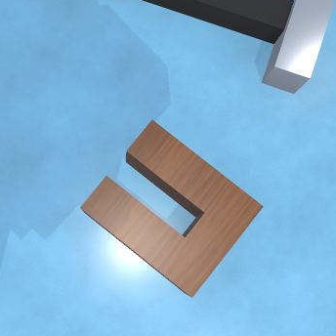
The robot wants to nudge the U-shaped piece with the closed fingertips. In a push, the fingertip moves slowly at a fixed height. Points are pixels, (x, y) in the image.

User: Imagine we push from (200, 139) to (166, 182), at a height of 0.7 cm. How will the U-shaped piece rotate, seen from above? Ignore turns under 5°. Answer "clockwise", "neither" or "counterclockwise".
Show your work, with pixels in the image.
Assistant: In the image, it goes mostly down.
The center of mass is at (172, 212).
The push's line passes left of the center of mass.
Pushing down, left of the center of mass, turns it counterclockwise.
Answer: counterclockwise
